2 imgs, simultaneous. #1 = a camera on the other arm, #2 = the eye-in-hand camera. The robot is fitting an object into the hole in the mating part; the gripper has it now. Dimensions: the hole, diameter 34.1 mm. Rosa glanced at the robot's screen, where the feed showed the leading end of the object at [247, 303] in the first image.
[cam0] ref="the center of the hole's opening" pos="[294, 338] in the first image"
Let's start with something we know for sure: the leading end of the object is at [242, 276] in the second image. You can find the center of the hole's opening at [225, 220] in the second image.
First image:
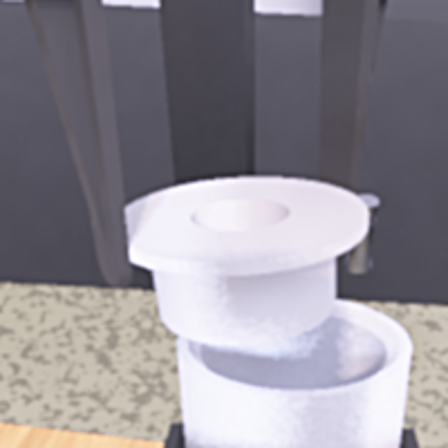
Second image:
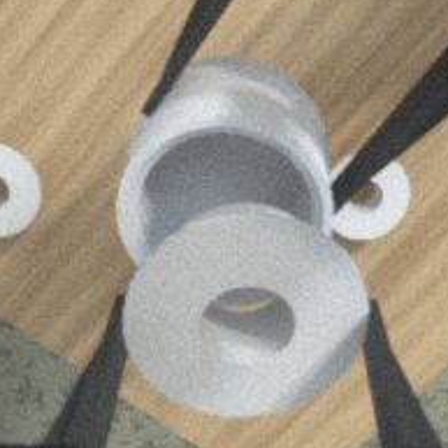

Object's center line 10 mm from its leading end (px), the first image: [243, 250]
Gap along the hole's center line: 4.1 mm
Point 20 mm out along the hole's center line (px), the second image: [220, 277]
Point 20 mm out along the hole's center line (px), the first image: [296, 227]
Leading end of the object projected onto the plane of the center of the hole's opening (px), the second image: [243, 265]
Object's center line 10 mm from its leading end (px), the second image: [245, 305]
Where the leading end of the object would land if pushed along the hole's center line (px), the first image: [248, 323]
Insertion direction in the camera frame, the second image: [-0.02, -0.56, 0.83]
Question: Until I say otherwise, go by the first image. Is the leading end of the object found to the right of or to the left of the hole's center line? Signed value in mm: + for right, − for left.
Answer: -8.5
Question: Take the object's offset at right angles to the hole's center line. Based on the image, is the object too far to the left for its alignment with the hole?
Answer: Yes
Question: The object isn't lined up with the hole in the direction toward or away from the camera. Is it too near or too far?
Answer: Too far
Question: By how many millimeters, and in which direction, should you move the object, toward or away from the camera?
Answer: 6.6 mm toward the camera
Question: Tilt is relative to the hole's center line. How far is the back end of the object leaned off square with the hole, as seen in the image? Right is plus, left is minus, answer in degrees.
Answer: -3.0°
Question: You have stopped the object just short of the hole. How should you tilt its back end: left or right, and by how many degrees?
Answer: Right, 3.0°
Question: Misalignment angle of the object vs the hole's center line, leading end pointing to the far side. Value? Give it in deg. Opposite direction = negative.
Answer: 3.1
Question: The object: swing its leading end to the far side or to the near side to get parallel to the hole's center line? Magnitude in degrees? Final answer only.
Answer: 3.1° to the near side
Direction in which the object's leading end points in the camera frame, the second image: [-0.10, -0.55, 0.83]
